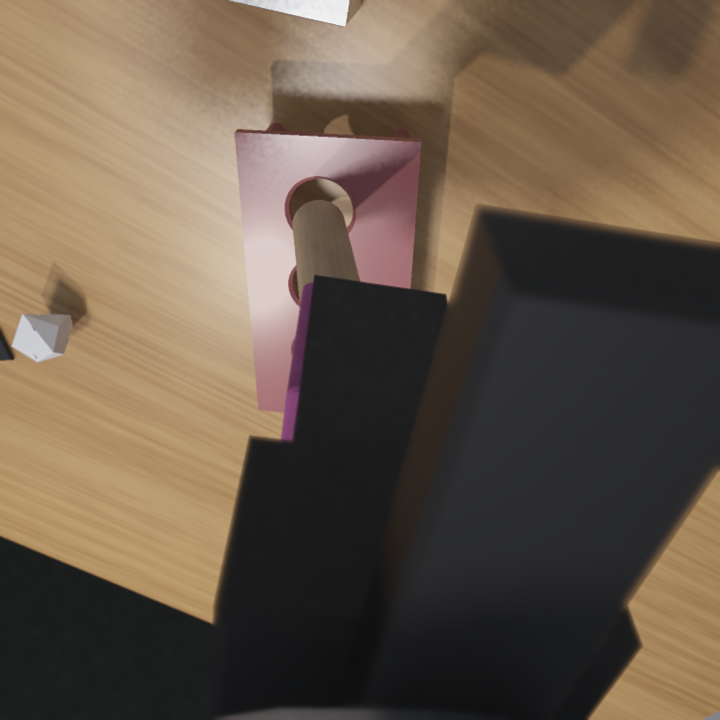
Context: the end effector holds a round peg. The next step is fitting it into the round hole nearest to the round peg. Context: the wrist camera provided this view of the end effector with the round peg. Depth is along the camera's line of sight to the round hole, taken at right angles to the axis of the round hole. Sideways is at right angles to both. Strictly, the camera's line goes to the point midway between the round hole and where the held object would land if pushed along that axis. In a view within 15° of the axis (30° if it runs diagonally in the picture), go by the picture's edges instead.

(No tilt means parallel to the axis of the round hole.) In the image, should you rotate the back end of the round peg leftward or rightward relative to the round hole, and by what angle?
Leftward, 13°

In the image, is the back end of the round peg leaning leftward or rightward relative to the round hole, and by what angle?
Rightward, 13°

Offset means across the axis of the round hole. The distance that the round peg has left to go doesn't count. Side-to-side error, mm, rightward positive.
1.0 mm

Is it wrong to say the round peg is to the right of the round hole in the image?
No

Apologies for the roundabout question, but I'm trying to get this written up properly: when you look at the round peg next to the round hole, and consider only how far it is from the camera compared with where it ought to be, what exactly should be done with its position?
Move it farther from the camera
